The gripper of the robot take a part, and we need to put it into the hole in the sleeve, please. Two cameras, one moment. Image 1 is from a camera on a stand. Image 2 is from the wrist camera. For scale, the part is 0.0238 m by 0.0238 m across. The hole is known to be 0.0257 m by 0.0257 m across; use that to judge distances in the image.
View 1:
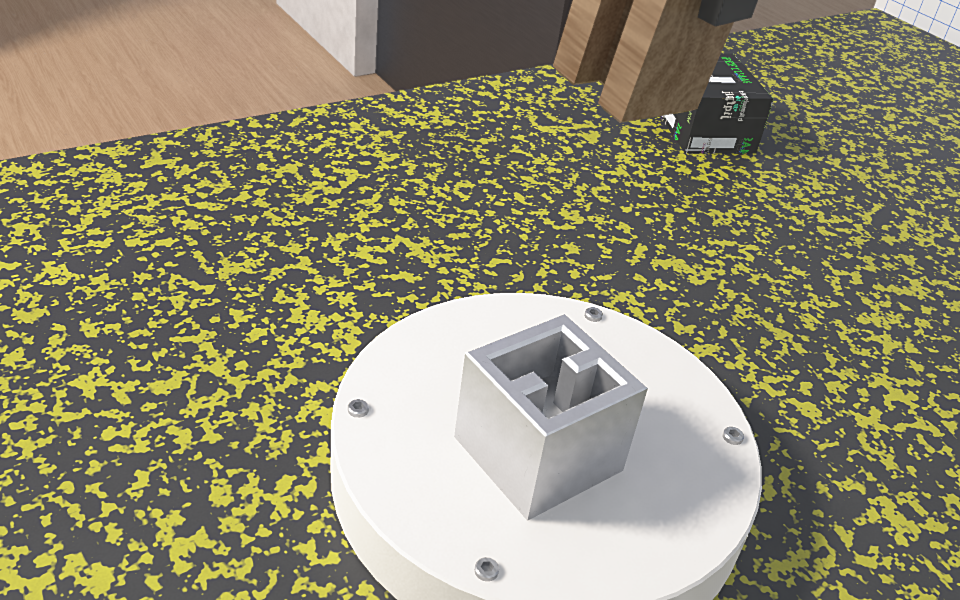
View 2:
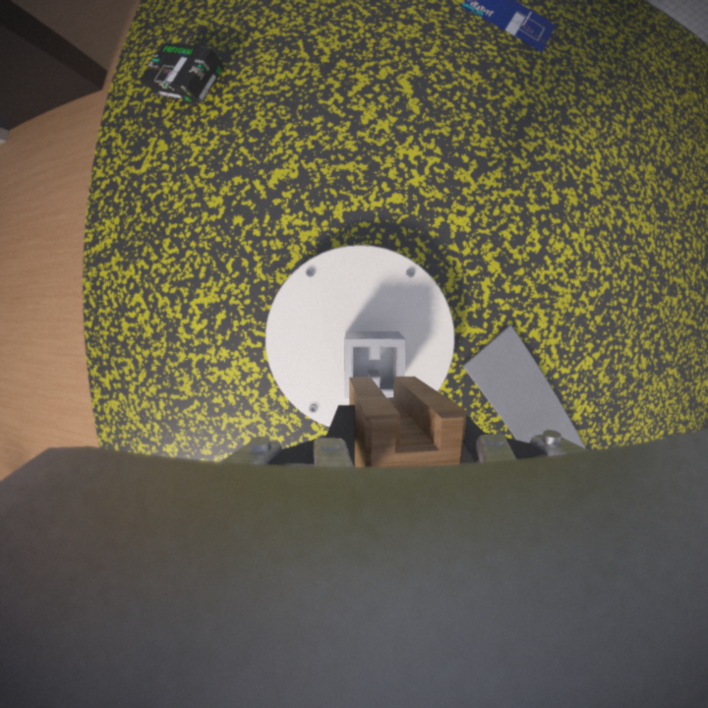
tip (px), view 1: (623, 92)
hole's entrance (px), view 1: (556, 369)
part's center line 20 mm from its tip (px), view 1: (654, 8)
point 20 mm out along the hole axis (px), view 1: (568, 312)
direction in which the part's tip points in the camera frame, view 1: [-0.23, 0.75, 0.62]
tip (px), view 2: (381, 408)
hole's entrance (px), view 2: (374, 368)
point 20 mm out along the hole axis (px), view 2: (376, 377)
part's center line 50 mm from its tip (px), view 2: (416, 462)
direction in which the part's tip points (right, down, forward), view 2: [-0.09, -0.12, 0.99]
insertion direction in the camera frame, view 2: [0.00, -0.20, 0.98]
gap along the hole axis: 80.8 mm
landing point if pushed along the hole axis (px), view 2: (371, 361)
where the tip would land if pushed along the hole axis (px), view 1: (564, 359)

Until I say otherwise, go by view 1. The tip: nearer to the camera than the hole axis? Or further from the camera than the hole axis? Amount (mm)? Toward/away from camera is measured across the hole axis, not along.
further, 4.7 mm

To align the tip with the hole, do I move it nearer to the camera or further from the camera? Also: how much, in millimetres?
nearer, 4.7 mm

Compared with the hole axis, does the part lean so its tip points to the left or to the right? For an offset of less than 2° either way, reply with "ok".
left

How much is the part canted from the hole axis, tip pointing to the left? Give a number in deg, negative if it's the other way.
+7

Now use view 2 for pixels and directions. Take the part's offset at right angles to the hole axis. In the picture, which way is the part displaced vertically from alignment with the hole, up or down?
Up

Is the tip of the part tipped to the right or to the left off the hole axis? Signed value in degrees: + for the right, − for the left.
-5

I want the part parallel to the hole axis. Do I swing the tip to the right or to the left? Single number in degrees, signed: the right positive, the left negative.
+5
